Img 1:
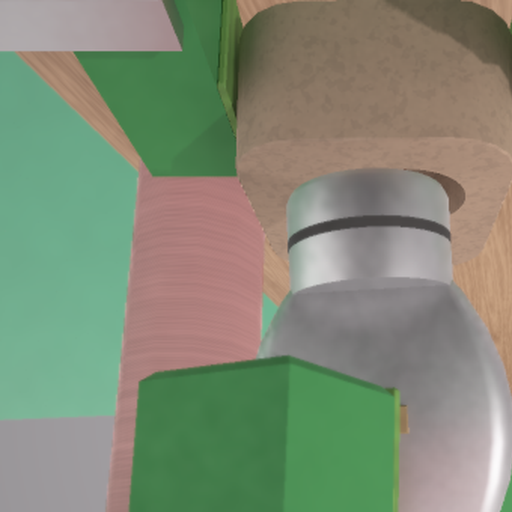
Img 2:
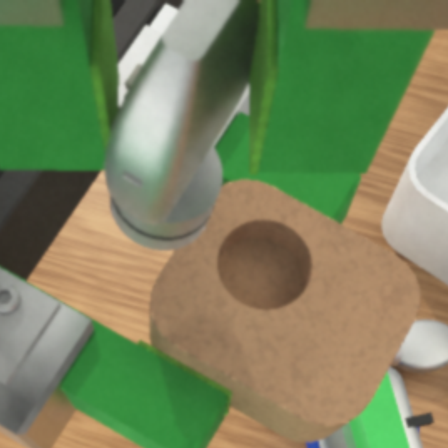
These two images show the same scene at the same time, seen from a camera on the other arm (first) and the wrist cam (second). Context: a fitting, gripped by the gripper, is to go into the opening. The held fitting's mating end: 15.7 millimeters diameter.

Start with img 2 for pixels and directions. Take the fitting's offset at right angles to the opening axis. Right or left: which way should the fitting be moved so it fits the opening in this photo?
right
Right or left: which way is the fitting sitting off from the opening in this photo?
left
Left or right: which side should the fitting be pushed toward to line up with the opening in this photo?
right
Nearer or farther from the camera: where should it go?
nearer
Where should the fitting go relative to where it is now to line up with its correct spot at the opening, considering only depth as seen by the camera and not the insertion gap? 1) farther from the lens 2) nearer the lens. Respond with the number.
2
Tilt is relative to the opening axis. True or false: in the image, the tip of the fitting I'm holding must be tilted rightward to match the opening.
True
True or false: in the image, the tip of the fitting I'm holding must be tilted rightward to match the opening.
True
